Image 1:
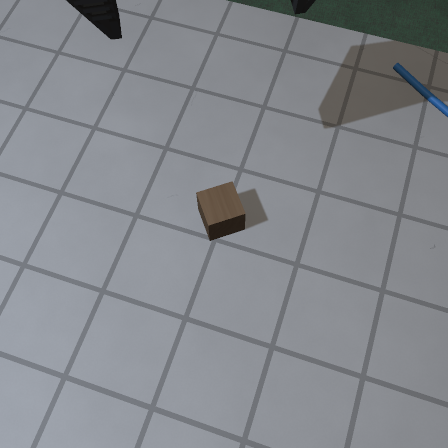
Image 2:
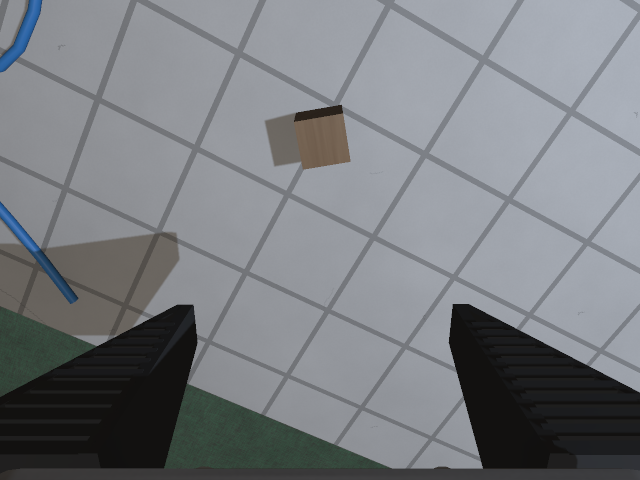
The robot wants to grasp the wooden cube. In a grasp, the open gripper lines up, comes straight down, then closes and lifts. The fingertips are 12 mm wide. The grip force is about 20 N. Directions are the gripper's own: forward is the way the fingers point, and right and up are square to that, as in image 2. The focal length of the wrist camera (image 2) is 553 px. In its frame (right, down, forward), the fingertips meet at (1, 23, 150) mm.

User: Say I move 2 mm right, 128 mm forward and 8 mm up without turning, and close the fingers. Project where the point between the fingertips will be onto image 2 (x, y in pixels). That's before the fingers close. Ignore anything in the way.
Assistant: (326, 165)

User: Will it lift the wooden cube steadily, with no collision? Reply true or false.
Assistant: false

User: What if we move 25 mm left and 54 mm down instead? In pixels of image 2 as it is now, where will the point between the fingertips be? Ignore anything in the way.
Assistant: (243, 473)

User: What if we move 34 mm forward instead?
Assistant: (322, 268)

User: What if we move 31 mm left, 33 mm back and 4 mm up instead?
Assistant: (177, 391)

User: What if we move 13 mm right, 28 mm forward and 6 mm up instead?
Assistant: (363, 258)

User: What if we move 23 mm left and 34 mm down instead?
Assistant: (246, 421)

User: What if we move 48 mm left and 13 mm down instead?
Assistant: (153, 364)

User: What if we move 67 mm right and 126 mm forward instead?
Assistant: (461, 181)

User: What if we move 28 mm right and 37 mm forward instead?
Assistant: (405, 263)
